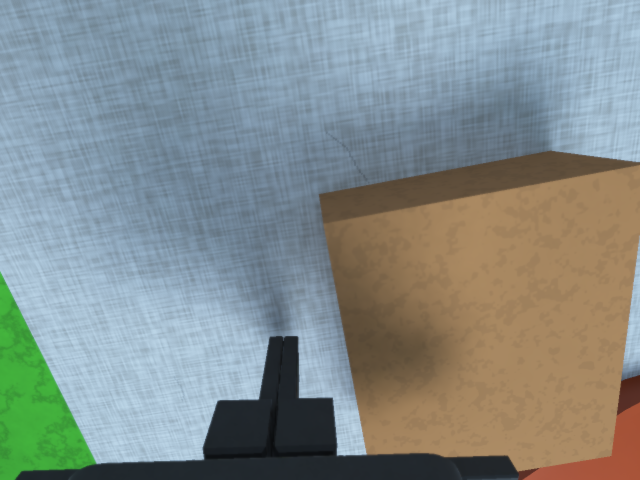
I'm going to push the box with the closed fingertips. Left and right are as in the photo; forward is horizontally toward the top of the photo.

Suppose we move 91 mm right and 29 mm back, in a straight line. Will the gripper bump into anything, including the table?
Yes
